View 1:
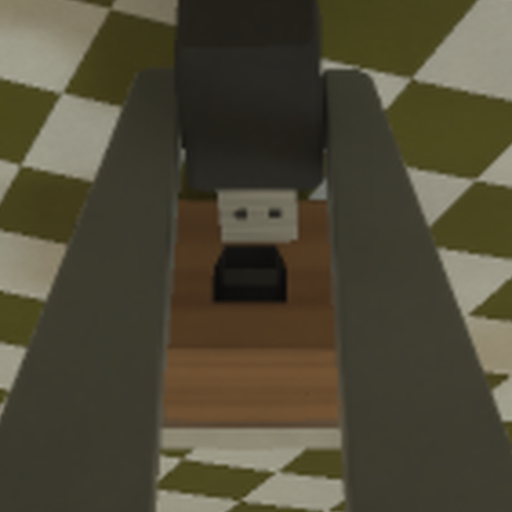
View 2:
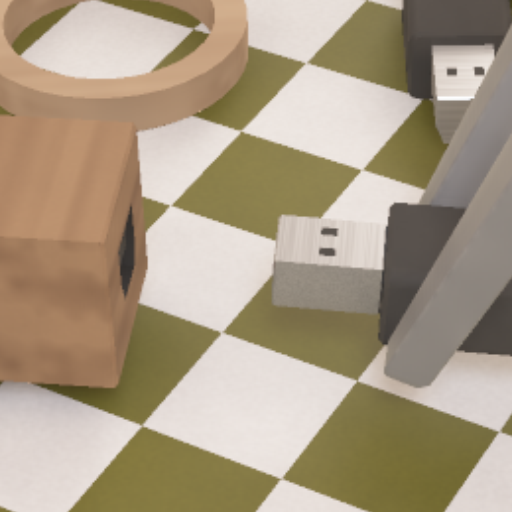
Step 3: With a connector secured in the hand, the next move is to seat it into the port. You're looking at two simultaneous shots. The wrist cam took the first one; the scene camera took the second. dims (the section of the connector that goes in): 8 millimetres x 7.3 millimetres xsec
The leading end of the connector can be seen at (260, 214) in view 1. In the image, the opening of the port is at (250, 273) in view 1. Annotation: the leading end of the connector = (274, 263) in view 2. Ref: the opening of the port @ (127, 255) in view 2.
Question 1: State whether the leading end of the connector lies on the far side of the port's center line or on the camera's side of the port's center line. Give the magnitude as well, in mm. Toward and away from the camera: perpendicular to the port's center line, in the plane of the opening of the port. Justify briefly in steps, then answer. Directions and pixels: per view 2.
View 2: leading end at (274, 263), port at (127, 255)
View 1: leading end at (260, 214), port at (250, 273)
Let g be the gap along the axis, d the offset away from view 2's camera, and s the offset downward in view 2
s ≈ -0.1 mm
In view 2 it looks 16.1 mm out along the axis: 0.98 g + 0.17 d = 16.1
In view 1 it looks 1.2 mm across the axis (right is positive): -0.76 d + 0.65 s = 1.2
Solving: g = 16.7 mm, d = -1.7 mm
=> 1.7 mm to the camera's side

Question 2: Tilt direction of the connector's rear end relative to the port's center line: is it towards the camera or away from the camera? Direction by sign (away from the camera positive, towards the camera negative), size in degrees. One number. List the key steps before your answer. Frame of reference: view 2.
If it were straight, the connector would be seen about 84° from end-on
It's seen about 88° from end-on
Its rear end leans 88 - 84 = 4° away from the camera, so its leading end points towards the camera
=> 4

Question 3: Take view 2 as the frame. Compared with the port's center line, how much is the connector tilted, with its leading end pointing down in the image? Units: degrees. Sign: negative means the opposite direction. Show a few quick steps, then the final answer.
Leading end at (274, 263)
10 mm back along its center line: (365, 271)
If it were straight, that would be at (365, 268)
The difference has a component of 2.3 px down in the image
At about 9.17 px/mm, that's 2.3 / 9.17 = 0.3 mm
Its rear end leans asin(0.3 / 10) = 2° that way, so its leading end points up in the image
=> -2

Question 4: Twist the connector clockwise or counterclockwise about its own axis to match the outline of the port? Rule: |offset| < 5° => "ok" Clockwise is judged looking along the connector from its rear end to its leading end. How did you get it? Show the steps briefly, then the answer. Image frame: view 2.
Across its leading end, its midline runs from (273, 289) to (276, 237)
Matched to the port, that would run from (273, 288) to (276, 237)
So it's rolled about 0°
=> ok
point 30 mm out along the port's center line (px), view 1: (247, 141)
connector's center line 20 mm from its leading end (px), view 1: (252, 105)
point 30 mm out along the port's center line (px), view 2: (396, 271)
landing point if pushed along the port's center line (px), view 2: (124, 254)
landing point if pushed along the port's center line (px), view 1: (260, 282)
